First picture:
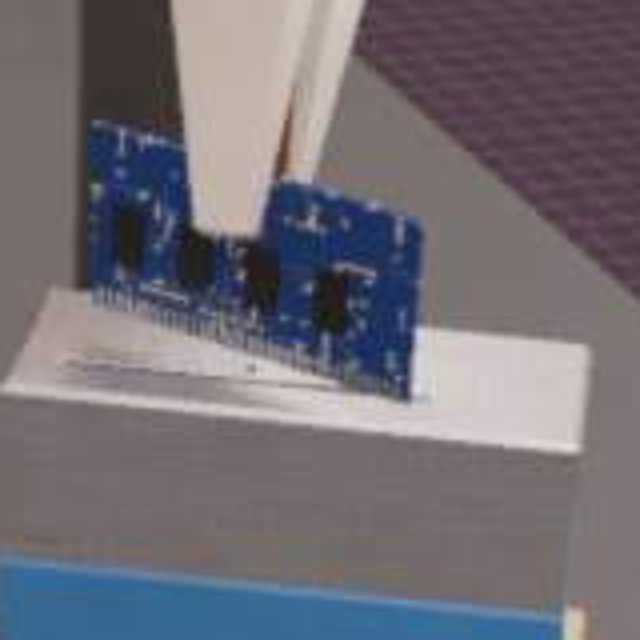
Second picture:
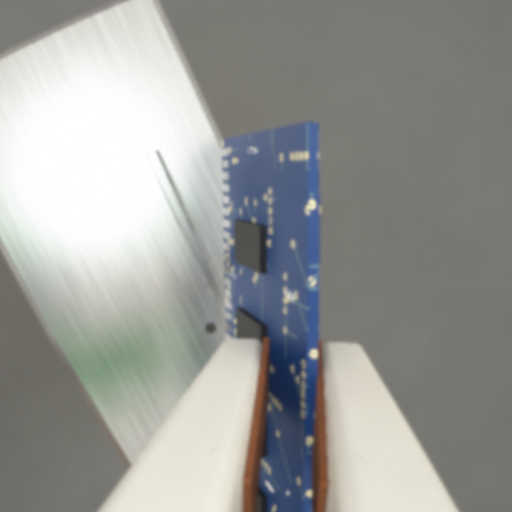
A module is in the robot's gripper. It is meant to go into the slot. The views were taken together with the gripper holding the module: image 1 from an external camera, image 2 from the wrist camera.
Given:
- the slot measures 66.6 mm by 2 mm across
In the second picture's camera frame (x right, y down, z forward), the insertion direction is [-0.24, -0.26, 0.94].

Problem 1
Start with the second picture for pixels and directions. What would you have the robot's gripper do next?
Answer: Swing the module's back end 2.7° left, pivoting on its leading end. Turn it 23.4° counterclockwise, as seen from its back end. Move the module 1 mm right and 1 mm toward the top of the picture. Then guide it straight in.
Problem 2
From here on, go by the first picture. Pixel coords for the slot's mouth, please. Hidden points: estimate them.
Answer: [247, 379]
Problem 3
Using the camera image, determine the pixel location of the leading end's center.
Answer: [248, 352]
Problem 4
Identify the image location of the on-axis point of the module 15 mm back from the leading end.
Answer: [251, 278]
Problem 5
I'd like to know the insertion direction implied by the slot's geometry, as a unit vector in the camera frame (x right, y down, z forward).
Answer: [-0.10, 0.86, 0.49]
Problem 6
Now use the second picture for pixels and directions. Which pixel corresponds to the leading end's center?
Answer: [230, 328]
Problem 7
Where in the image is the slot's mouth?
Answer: [230, 317]
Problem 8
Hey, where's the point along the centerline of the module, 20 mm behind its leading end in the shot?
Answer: [268, 362]
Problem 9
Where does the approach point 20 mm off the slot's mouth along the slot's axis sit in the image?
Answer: [260, 350]
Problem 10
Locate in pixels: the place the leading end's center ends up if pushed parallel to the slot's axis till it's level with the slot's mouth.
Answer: [224, 321]
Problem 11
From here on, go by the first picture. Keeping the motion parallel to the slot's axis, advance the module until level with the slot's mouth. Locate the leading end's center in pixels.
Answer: [247, 376]
